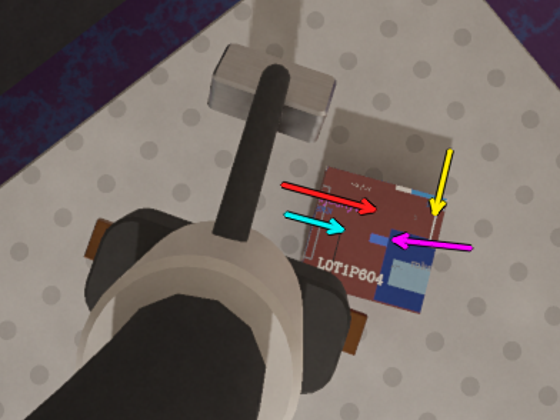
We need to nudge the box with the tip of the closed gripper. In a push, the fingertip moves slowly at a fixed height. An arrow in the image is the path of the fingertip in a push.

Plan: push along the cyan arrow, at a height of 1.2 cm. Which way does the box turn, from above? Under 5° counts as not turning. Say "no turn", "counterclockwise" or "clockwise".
no turn
